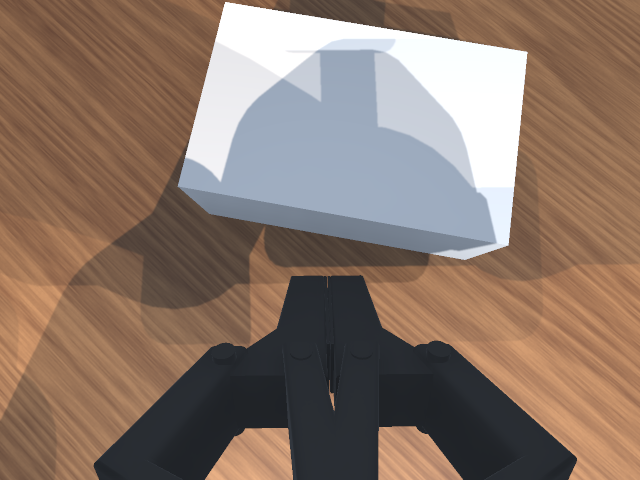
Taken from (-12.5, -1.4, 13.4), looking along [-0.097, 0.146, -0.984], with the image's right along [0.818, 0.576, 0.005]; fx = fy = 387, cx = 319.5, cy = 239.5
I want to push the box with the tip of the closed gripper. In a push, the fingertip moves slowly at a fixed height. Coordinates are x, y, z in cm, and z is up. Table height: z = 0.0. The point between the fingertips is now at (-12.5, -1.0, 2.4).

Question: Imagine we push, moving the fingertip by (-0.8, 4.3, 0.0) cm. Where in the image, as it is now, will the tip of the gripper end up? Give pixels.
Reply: (388, 164)

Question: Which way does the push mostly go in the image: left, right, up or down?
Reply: up

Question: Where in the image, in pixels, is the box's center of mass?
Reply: (353, 140)

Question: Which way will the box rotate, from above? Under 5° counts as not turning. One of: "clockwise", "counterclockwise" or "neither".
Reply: counterclockwise

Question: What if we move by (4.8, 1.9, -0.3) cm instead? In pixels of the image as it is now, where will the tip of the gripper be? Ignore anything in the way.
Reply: (504, 342)

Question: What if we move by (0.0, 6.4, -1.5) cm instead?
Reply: (433, 144)

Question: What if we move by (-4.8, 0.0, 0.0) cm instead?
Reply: (193, 203)

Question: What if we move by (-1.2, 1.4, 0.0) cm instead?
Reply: (321, 232)
